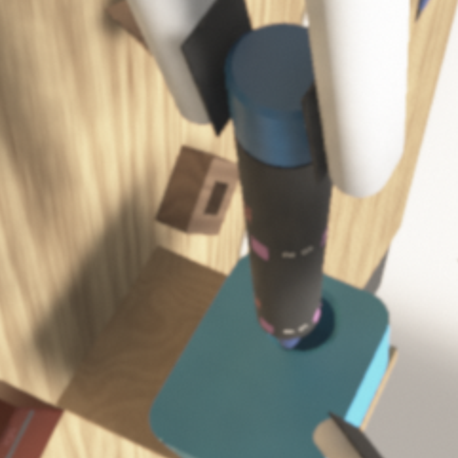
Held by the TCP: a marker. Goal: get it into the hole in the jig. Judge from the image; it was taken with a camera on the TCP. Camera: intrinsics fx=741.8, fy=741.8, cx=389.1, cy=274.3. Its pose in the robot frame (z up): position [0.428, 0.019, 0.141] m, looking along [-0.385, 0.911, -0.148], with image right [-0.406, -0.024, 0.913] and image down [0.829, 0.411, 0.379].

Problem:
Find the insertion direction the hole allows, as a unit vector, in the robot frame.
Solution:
[0.00, 1.00, 0.00]
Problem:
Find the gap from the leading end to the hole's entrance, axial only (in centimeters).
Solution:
0.24 cm
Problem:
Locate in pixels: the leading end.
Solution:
(288, 348)
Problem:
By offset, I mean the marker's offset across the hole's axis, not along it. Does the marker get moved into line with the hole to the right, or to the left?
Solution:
right
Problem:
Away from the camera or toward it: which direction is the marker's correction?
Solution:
Away from the camera.
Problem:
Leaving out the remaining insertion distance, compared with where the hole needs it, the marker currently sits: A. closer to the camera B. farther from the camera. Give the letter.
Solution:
A
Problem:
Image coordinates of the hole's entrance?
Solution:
(303, 318)
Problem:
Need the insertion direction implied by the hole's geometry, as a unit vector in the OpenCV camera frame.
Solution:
[-0.02, 0.41, 0.91]
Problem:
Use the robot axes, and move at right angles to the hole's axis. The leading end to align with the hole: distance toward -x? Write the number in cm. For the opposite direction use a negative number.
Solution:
+1.22
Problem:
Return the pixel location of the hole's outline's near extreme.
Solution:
(311, 348)
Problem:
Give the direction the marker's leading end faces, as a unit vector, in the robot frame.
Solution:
[0.00, 0.99, -0.11]
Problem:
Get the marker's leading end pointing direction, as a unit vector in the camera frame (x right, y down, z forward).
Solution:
[-0.12, 0.37, 0.92]
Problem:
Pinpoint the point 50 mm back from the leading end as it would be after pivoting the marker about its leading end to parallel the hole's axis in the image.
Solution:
(269, 288)
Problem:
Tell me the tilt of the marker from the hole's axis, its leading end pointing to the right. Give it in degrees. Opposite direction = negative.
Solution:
-5
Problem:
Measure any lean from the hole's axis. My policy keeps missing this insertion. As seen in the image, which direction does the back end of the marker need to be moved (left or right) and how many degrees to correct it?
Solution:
Left, 5 degrees
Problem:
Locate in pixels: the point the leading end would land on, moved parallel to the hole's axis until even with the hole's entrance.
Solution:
(288, 350)
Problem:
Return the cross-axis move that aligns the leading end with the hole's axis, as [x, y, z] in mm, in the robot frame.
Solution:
[-12.2, 0.0, -0.7]
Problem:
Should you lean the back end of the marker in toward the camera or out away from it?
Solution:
away
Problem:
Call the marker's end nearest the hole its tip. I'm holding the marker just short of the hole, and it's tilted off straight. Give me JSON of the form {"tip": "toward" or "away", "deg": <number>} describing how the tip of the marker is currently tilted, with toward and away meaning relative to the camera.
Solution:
{"tip": "away", "deg": 4}
